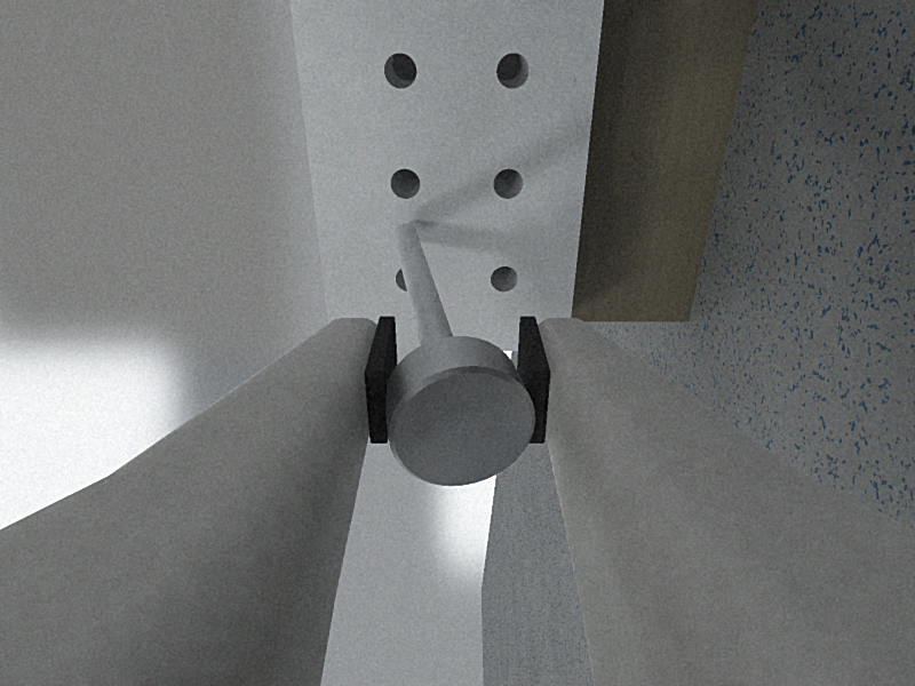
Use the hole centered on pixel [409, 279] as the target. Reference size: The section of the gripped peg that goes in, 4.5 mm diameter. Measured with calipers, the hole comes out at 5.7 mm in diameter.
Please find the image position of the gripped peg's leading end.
[405, 234]
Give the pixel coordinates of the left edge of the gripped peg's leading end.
[393, 232]
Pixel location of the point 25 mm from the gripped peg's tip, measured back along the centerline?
[420, 286]
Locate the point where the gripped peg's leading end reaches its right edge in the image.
[416, 236]
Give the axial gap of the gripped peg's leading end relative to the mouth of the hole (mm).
3
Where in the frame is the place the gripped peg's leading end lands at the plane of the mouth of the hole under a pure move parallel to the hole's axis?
[406, 228]
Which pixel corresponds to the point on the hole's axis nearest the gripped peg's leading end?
[408, 285]
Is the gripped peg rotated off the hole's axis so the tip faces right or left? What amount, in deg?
10° left
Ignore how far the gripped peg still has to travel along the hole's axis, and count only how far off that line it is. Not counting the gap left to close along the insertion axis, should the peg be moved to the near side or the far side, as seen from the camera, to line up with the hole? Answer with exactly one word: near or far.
far
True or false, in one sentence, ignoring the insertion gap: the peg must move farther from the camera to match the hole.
True, it must move farther from the camera.
